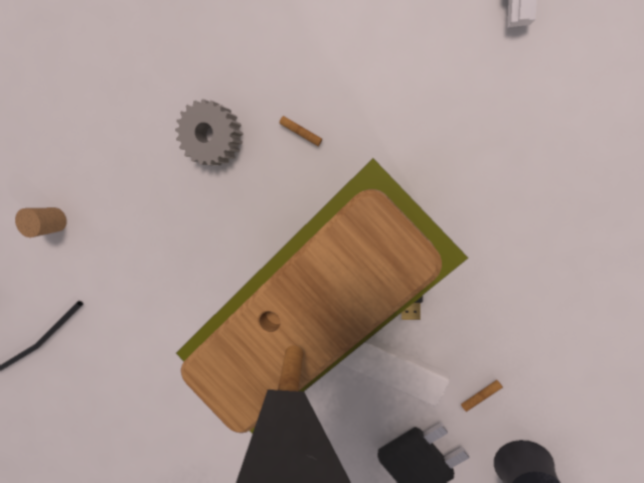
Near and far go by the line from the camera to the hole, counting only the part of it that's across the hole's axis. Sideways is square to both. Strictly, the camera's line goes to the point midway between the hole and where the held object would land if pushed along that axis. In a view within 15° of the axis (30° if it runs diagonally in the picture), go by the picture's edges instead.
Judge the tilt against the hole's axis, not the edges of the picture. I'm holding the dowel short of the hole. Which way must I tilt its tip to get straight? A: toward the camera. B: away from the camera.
B
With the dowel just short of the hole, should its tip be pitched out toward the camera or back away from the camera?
Back away from the camera
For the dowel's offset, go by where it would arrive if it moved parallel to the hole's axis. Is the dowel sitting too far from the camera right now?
Yes
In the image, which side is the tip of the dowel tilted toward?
Left
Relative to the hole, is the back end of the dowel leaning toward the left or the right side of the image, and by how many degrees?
Toward the right side, 15 degrees
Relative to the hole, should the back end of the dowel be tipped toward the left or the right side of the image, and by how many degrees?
Toward the left side, 15 degrees
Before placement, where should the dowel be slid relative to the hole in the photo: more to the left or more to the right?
It should be slid more to the left.
